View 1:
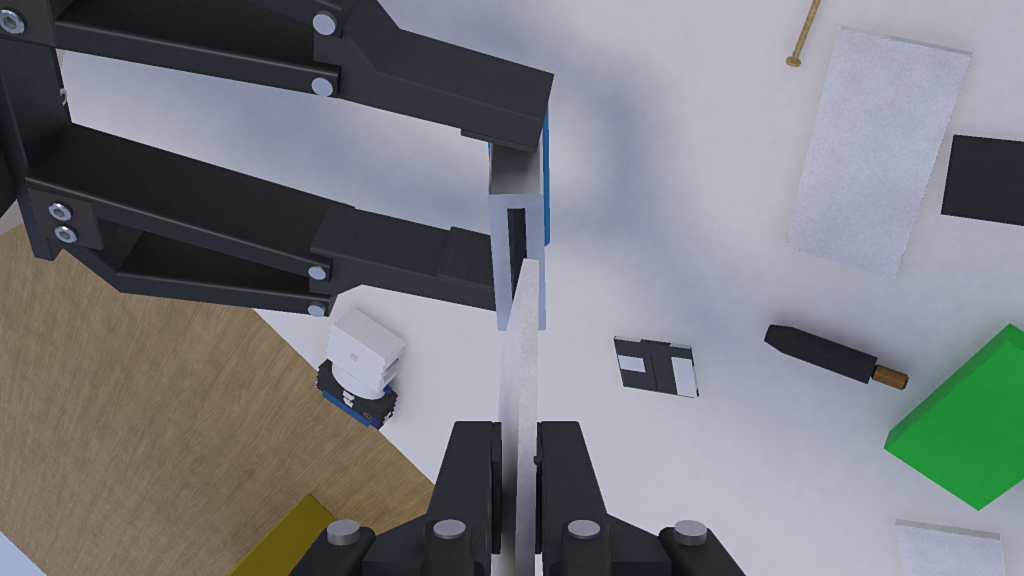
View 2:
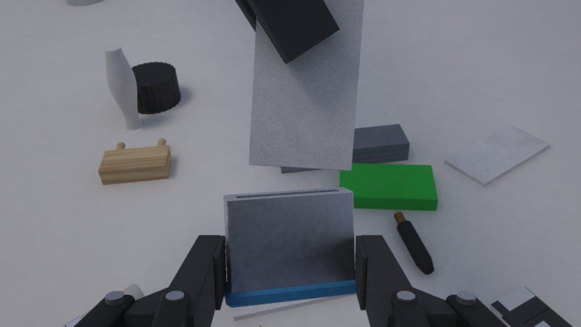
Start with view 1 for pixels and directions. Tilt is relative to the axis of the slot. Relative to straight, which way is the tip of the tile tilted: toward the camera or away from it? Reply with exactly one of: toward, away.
toward
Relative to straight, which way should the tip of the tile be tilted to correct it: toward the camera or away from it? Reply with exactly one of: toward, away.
away
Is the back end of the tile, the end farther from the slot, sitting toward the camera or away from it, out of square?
Away from it
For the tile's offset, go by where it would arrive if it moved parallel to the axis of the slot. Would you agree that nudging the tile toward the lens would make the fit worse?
No
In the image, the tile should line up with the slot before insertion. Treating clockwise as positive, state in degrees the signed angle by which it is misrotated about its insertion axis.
+11°
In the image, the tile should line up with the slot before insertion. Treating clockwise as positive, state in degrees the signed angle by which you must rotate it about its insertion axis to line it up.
-11°
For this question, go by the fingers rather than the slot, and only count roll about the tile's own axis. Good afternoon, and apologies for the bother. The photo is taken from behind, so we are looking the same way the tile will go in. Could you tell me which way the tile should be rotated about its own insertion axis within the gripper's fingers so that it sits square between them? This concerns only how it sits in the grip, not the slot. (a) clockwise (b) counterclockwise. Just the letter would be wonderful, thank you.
b
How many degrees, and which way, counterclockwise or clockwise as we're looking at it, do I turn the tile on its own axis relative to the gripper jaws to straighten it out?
9 degrees counterclockwise
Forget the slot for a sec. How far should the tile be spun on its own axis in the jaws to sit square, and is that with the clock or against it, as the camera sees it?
9 degrees against the clock
